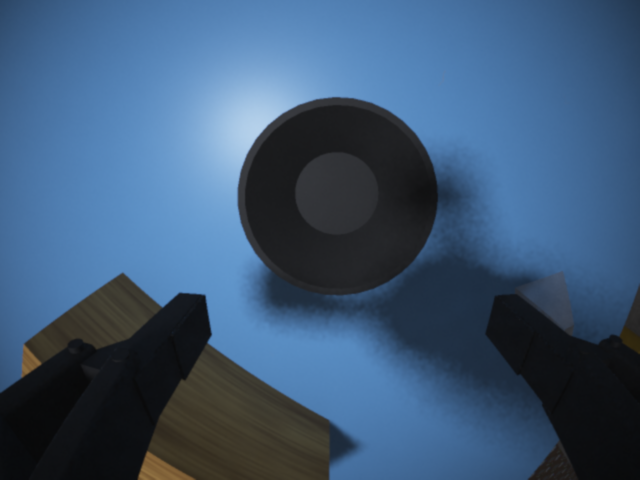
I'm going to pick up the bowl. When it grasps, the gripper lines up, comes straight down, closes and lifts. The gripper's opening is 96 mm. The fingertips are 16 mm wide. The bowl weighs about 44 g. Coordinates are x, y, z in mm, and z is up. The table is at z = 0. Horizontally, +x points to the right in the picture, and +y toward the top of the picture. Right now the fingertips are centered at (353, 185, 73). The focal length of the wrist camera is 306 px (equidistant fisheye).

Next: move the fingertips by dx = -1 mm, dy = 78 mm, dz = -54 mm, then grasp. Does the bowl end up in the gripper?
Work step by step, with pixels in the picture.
Open fingertips: (237, 97) and (446, 102)
Their height above the table: 19 mm
Way in: clear.
The fingers overlap it by 8 mm from their tips.
They only catch its edge, so the first finger pushes it aside.
Answer: No.

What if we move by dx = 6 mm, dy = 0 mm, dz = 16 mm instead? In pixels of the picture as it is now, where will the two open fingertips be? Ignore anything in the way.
(210, 344) and (527, 337)

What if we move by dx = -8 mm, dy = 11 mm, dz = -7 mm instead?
(189, 275) and (467, 278)

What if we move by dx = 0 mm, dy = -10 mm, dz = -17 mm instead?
(227, 316) and (466, 316)

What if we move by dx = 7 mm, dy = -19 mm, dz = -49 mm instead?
(260, 300) and (449, 300)
